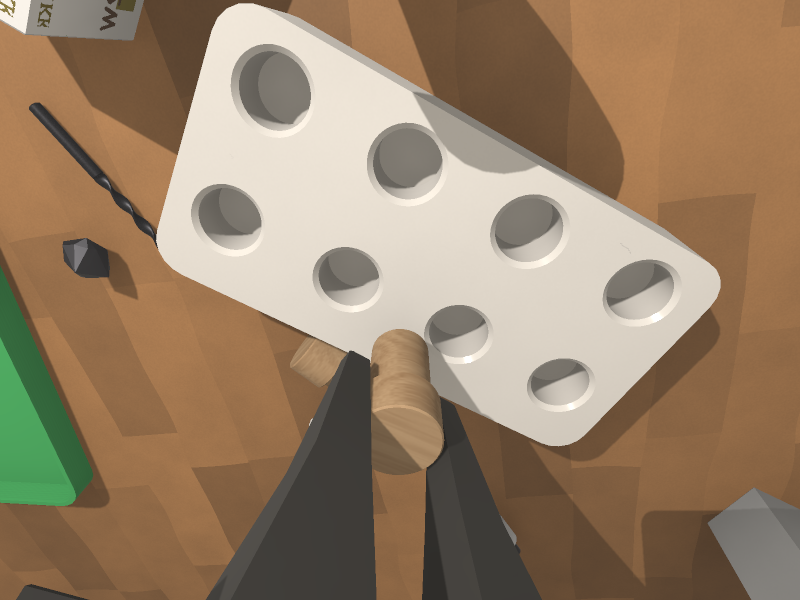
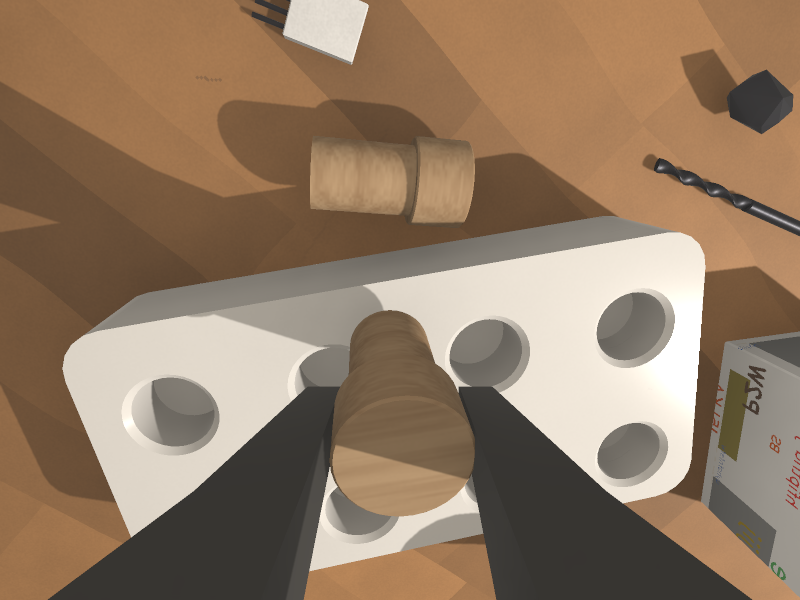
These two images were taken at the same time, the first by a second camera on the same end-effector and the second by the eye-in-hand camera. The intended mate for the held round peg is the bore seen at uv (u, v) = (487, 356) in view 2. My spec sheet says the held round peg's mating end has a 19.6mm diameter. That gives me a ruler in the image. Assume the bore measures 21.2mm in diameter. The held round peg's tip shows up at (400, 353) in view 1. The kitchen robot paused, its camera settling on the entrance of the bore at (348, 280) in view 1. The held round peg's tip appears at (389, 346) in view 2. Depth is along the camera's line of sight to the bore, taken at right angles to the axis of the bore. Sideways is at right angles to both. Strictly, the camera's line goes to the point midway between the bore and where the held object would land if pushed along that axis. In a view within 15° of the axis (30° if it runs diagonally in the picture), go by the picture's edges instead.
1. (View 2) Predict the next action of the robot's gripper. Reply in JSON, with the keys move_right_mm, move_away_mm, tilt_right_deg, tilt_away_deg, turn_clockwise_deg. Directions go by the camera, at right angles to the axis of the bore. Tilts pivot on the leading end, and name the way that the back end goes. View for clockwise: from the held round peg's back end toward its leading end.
{"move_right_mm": 22.1, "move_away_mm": 20.0, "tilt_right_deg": 3, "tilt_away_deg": -1, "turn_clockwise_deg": 0}
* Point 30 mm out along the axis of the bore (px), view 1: (329, 325)
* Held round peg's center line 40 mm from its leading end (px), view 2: (402, 449)
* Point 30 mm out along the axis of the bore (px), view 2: (529, 414)
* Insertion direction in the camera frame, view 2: [-0.12, -0.31, 0.94]
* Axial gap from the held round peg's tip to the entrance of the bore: 8.0 mm
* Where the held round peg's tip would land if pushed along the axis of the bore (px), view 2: (386, 334)
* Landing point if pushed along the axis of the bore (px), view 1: (401, 341)
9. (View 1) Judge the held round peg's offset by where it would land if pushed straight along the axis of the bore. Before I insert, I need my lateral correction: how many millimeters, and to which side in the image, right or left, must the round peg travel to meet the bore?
23.6 mm, left
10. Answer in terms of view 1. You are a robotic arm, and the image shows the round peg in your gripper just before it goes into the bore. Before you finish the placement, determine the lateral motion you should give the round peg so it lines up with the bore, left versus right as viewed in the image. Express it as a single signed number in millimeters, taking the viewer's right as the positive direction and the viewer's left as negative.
-23.6 mm
